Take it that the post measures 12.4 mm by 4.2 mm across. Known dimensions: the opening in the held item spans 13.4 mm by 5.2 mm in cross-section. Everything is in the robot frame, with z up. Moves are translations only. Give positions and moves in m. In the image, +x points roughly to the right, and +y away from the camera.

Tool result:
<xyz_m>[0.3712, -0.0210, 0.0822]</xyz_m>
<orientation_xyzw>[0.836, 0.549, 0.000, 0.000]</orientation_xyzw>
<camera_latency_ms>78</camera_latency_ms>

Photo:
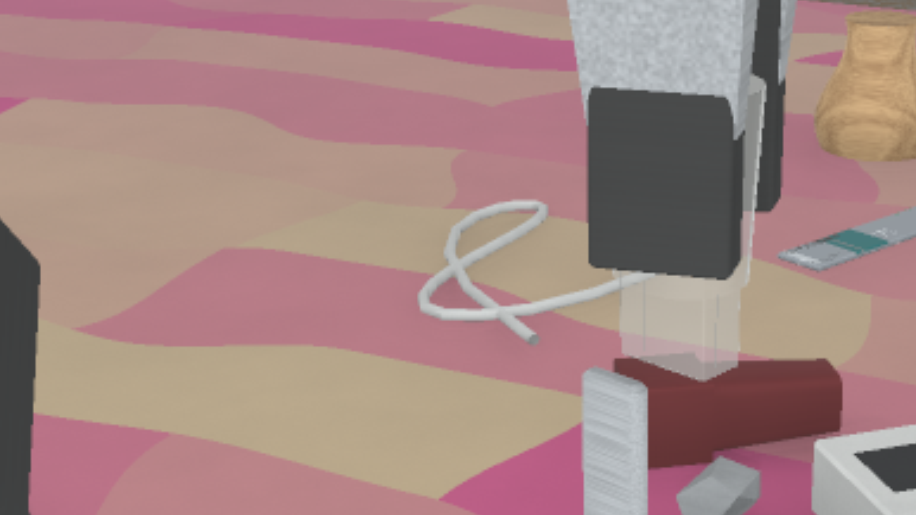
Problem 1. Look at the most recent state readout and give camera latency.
78 ms
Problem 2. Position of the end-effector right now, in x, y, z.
[0.3712, -0.0210, 0.0822]
